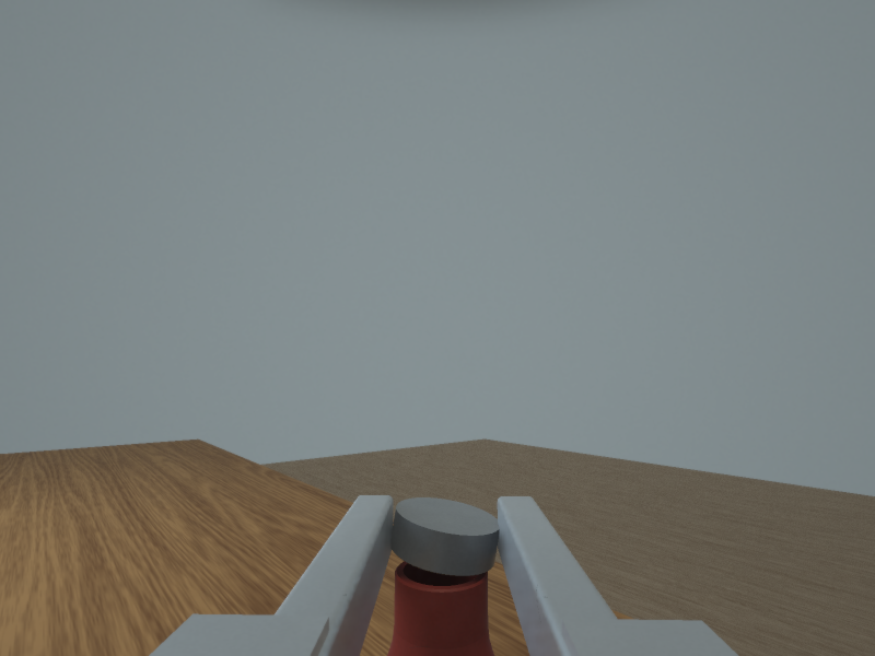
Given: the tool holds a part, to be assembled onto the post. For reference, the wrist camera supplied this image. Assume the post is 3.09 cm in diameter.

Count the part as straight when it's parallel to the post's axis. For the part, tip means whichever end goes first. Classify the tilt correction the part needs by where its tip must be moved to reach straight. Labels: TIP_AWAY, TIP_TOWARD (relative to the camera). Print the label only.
TIP_TOWARD
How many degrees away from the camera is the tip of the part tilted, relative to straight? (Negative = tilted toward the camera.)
2°
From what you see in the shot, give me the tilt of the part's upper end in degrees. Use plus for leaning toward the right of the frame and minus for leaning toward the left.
9°
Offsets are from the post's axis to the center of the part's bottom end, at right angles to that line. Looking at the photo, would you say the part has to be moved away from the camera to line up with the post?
No
